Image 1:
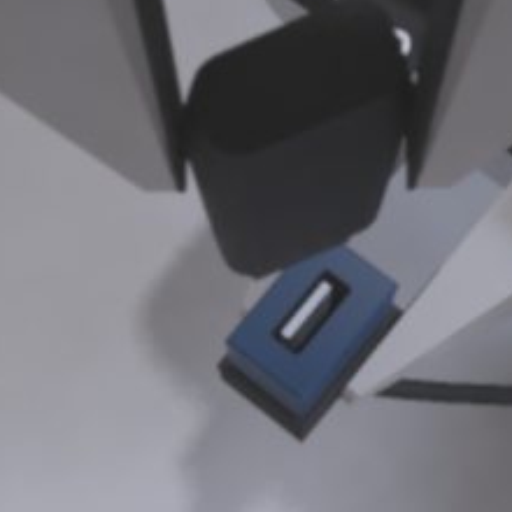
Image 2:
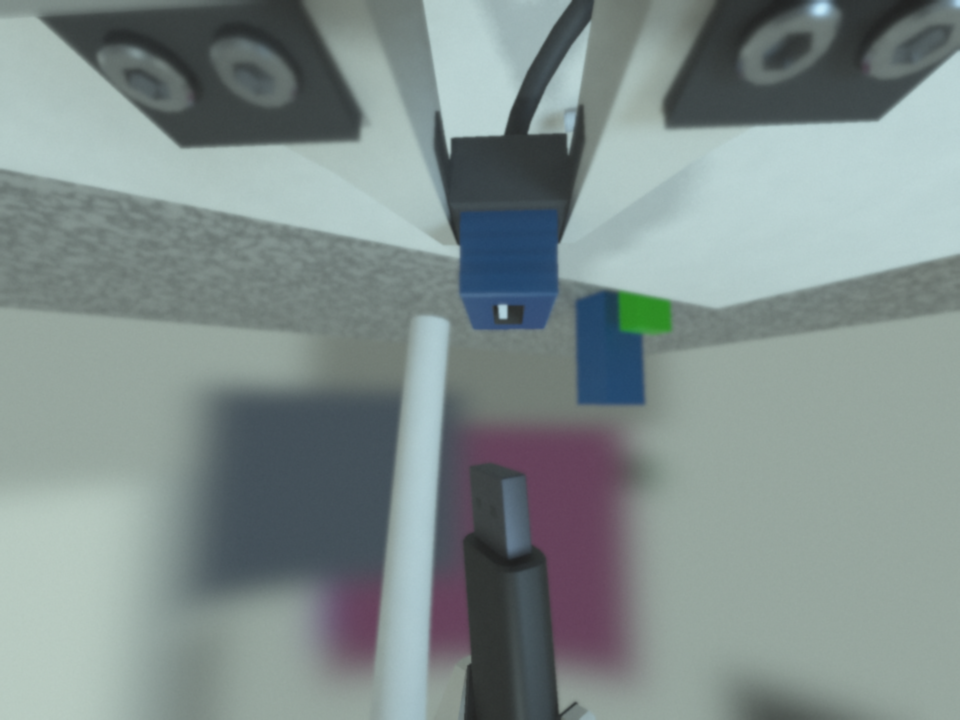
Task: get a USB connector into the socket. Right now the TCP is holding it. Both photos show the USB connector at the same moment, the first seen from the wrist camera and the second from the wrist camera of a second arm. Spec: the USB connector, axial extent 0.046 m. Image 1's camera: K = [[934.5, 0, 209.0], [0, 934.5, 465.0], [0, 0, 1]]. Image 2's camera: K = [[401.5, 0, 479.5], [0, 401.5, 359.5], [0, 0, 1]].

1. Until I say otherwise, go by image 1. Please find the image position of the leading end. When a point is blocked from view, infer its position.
(294, 244)
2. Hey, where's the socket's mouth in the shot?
(311, 312)
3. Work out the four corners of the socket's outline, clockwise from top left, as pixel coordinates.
(325, 267), (353, 289), (297, 356), (269, 335)
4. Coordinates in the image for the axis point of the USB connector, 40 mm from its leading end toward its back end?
(296, 111)
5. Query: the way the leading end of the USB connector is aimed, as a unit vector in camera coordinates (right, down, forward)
[0.09, 0.01, 1.00]
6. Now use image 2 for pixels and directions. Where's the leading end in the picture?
(495, 469)
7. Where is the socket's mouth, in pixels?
(508, 315)
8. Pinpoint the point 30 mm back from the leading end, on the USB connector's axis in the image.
(510, 660)
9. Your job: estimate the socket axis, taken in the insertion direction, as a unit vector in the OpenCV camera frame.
[0.01, -0.99, 0.15]
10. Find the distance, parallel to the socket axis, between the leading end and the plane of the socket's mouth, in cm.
2.54 cm
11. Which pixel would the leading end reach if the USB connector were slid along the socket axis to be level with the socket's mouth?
(496, 317)
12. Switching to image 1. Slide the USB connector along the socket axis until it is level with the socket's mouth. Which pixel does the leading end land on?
(294, 310)
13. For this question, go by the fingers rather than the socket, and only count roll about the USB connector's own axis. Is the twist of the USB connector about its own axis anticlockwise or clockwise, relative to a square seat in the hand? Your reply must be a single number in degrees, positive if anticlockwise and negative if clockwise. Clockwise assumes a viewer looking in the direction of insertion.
22.8
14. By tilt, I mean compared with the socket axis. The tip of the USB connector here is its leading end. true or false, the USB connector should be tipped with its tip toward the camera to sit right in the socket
true
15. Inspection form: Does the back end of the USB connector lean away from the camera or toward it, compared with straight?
The back end leans 7.5° toward the camera.
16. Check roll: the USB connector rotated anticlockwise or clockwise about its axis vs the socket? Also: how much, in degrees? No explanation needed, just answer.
clockwise, 28.8°
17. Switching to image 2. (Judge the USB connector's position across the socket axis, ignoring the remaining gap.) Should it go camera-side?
Yes.
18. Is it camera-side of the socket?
No.
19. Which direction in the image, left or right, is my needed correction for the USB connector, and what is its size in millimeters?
Right, 2.1 mm
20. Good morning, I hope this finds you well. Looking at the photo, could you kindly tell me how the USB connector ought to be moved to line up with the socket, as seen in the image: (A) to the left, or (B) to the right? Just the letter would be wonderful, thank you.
B
